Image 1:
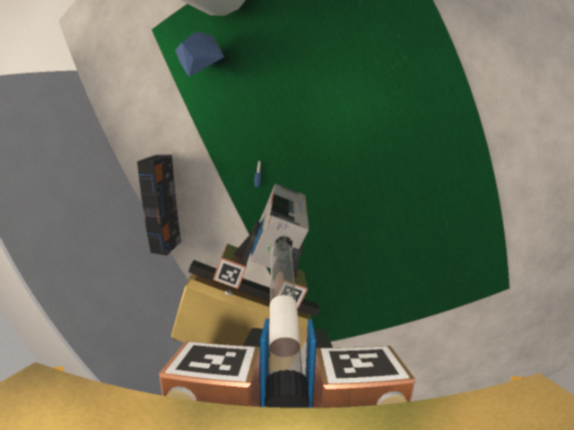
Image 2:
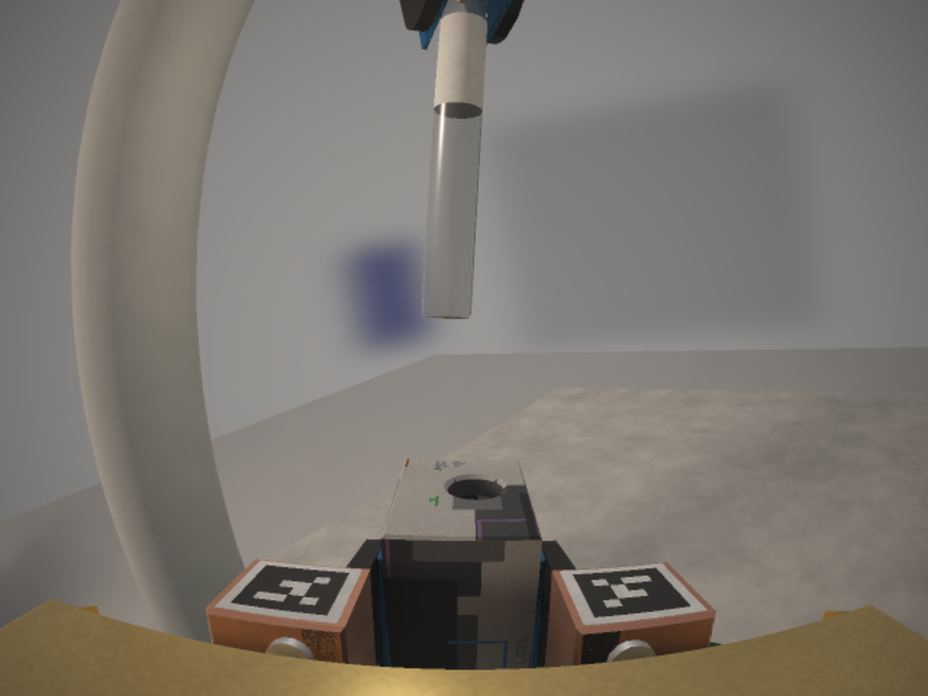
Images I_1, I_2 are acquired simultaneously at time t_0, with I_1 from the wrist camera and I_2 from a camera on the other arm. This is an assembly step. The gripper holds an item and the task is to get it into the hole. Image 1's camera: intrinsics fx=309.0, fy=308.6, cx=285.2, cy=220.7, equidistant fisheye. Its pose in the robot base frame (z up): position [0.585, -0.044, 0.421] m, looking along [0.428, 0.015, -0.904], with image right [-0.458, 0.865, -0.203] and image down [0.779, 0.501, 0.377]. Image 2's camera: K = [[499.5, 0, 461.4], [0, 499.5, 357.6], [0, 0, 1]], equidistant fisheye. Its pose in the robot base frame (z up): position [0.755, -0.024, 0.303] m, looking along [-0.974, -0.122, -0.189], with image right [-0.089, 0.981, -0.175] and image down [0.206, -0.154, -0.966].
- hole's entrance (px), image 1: (284, 244)
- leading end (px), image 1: (281, 249)
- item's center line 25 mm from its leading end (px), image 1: (282, 279)
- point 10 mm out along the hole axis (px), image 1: (283, 253)
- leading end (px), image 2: (446, 317)
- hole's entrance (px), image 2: (475, 486)
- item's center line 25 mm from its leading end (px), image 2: (453, 189)
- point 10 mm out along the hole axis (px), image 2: (476, 434)
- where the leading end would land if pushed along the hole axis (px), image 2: (446, 461)
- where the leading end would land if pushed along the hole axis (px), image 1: (283, 223)
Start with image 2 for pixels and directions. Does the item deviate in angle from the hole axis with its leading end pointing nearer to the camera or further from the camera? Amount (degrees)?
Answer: 1° nearer
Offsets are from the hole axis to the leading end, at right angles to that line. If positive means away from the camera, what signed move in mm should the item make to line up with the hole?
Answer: -13 mm
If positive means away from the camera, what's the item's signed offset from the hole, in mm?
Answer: +13 mm
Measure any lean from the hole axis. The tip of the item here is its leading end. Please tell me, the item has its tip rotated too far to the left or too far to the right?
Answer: Too far to the left.
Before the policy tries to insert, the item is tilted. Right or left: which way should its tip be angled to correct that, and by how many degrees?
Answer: Right, 3 degrees
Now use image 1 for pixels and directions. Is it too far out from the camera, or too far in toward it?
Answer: Too far in toward the camera, 14 mm.
